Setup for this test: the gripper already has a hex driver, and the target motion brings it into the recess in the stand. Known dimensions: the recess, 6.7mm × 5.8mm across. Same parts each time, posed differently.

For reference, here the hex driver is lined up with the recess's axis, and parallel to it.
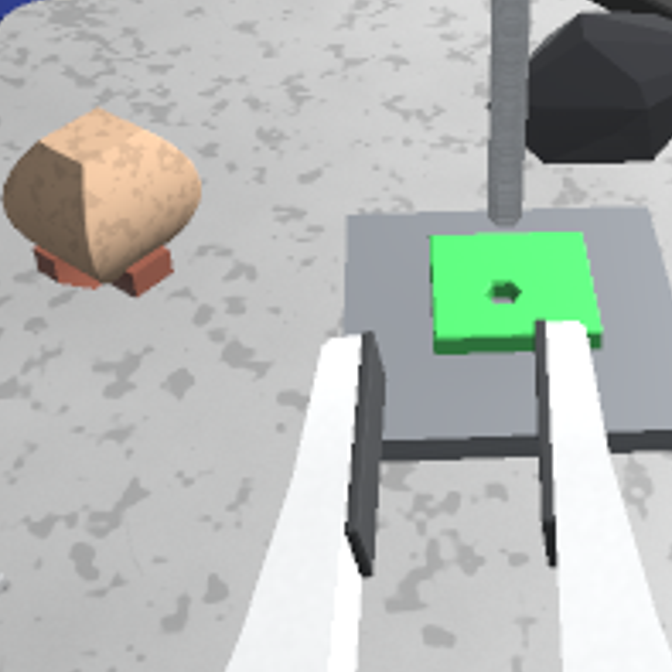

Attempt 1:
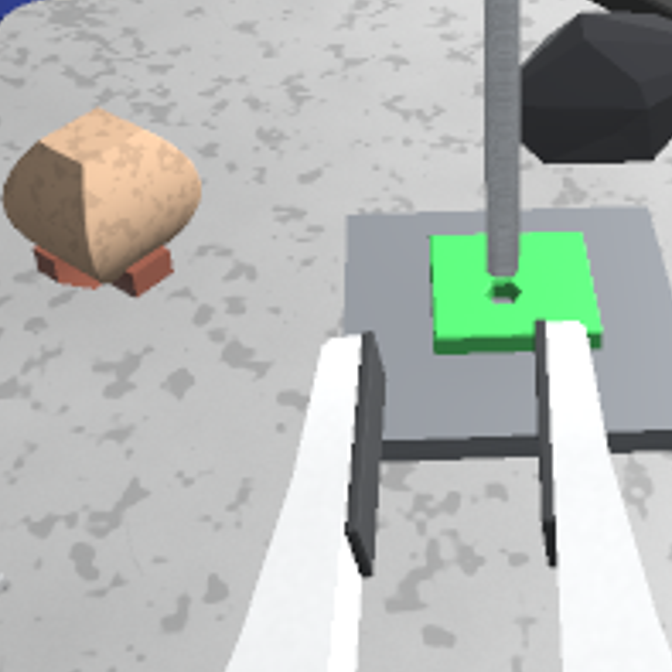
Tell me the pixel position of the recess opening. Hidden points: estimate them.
x=502, y=292

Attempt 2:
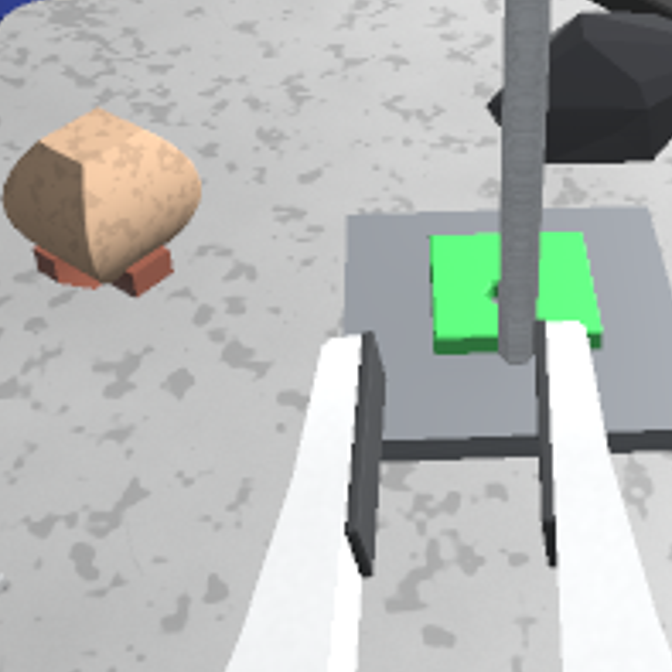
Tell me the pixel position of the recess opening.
x=502, y=292

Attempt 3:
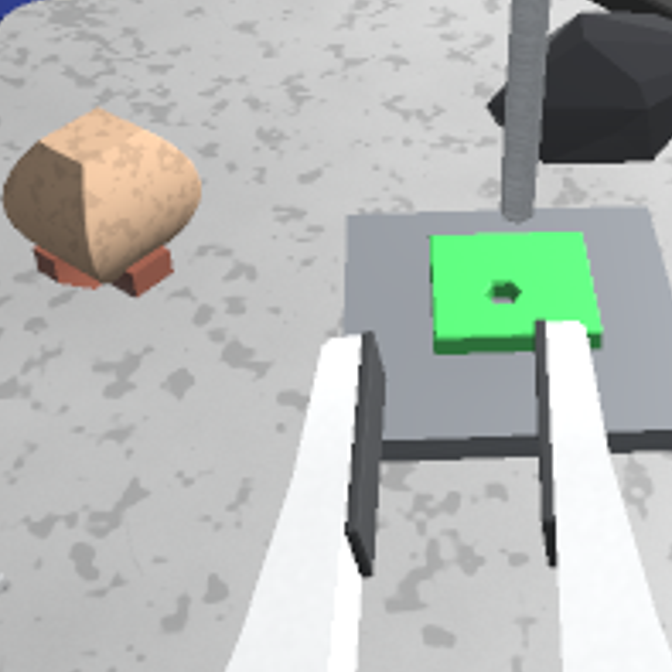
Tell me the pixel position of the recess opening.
x=502, y=292

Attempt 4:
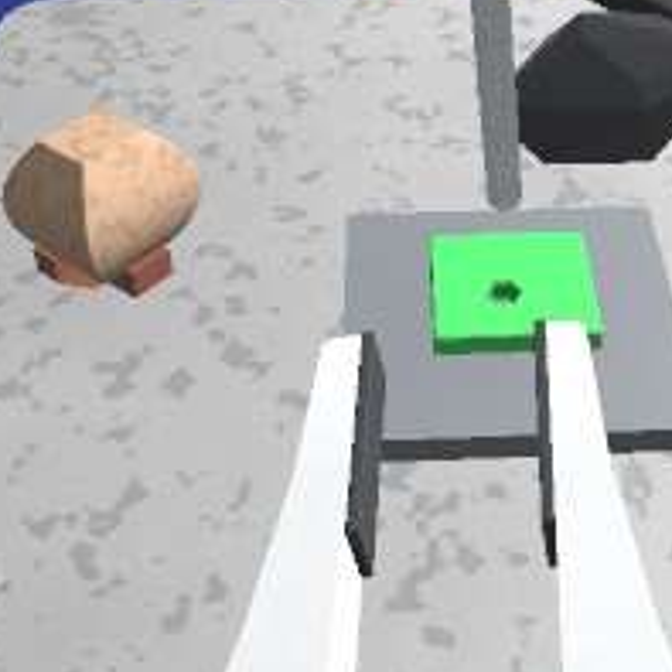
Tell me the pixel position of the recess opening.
x=502, y=292

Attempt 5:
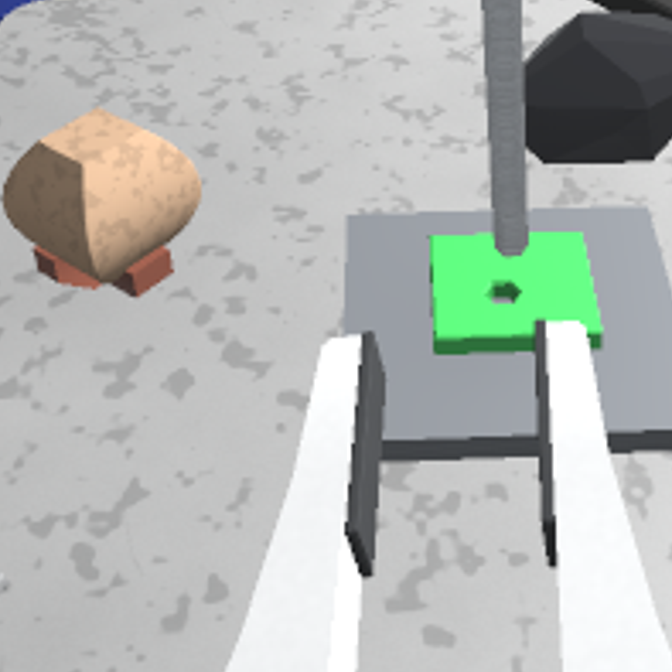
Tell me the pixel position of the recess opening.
x=502, y=292

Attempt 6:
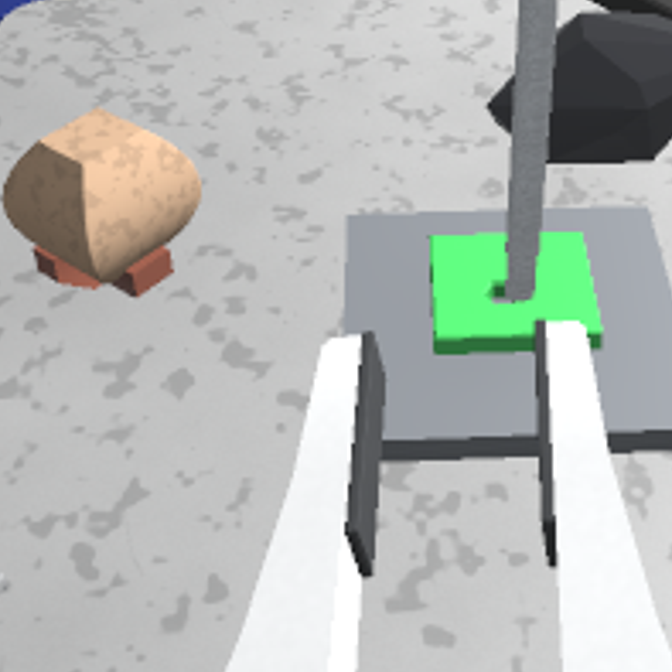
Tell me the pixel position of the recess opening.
x=502, y=292

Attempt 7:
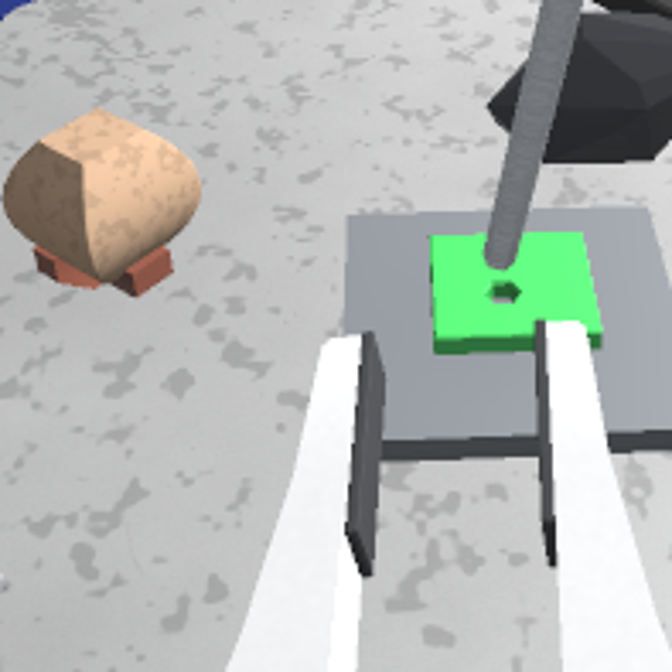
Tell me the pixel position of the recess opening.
x=502, y=292
